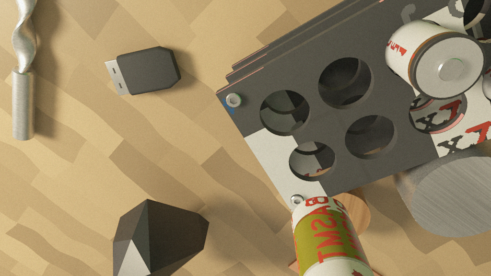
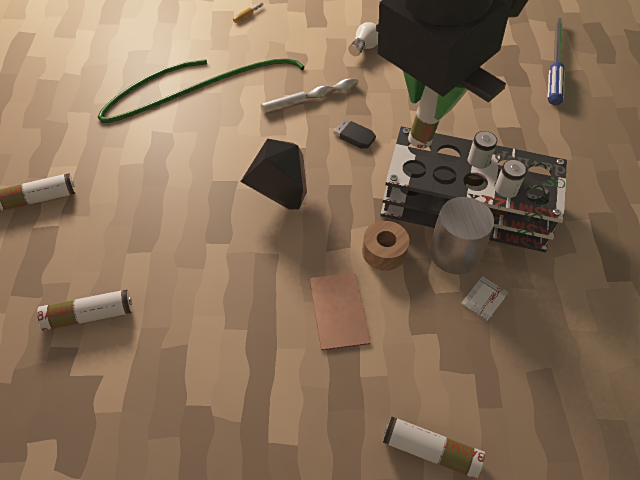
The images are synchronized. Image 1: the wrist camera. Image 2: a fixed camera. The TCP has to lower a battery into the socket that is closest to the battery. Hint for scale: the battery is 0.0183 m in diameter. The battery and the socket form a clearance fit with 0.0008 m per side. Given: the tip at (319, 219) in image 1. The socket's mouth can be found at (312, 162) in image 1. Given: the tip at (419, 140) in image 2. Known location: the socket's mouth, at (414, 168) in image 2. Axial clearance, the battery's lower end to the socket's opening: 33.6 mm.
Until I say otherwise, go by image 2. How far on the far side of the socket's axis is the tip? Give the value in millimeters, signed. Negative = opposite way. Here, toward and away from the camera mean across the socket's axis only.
-0.7
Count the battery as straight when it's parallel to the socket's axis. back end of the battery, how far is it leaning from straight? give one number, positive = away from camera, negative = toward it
+1.9°
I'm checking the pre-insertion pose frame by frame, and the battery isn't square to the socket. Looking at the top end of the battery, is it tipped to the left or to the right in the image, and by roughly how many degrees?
To the right, about 5.7°
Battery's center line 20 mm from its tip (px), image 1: (332, 266)
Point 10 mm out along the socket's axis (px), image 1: (314, 175)
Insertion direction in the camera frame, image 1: [0.11, -0.46, 0.88]
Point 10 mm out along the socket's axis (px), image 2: (416, 160)
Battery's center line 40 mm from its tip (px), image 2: (433, 101)
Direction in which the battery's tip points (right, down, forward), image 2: [-0.12, 0.58, 0.80]
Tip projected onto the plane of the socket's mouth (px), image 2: (413, 169)
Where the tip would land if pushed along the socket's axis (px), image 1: (311, 164)
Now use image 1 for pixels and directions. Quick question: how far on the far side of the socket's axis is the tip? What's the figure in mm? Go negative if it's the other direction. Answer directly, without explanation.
0.8
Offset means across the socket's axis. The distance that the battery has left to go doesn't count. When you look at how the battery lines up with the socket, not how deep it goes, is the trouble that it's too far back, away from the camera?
Yes
